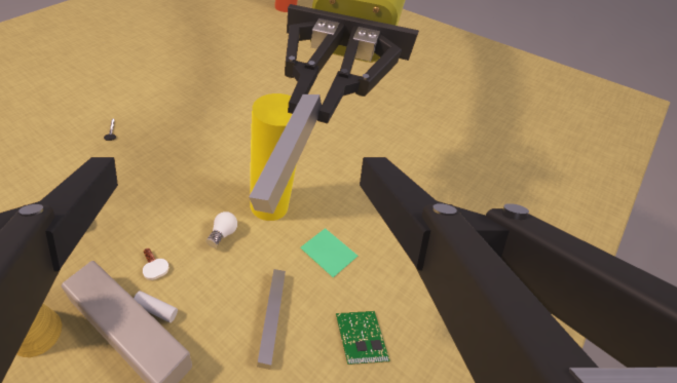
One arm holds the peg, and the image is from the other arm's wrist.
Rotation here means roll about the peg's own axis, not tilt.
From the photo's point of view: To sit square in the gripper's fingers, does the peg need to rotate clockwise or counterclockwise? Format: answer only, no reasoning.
Clockwise
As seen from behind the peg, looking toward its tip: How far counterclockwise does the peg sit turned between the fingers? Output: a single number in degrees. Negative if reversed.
-17
